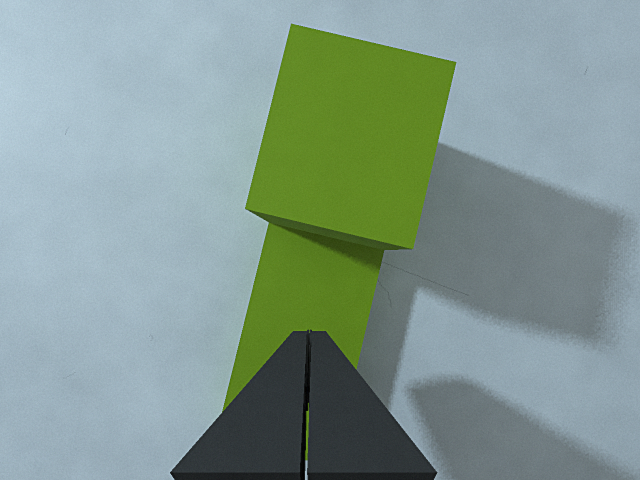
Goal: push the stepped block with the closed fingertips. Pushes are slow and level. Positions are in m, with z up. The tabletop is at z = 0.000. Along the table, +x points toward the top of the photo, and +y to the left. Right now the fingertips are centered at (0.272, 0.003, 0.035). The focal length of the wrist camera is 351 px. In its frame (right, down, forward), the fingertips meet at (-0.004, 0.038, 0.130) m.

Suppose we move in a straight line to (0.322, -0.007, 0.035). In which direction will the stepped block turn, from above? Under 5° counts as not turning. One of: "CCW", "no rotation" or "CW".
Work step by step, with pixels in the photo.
The push goes from (309, 342) to (335, 210).
In the photo, it goes mostly up.
The center of mass is at (333, 209).
The push's line passes through the center of mass.
Pushing up, through the center of mass, slides it with almost no turn.
Answer: no rotation
